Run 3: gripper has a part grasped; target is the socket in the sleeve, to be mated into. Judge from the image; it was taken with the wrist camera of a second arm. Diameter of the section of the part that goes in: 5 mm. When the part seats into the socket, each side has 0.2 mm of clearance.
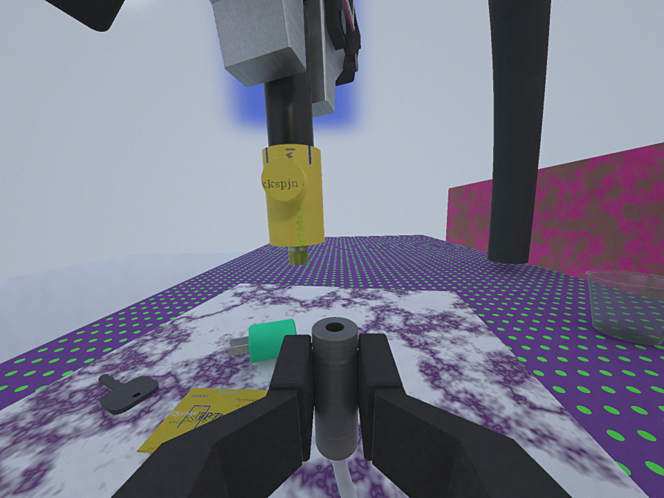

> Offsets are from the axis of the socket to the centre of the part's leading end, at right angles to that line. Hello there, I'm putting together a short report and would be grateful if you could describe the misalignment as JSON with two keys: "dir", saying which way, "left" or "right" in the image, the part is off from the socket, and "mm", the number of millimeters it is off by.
{"dir": "left", "mm": 10}
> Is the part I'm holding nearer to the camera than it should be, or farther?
It's nearer than it should be.
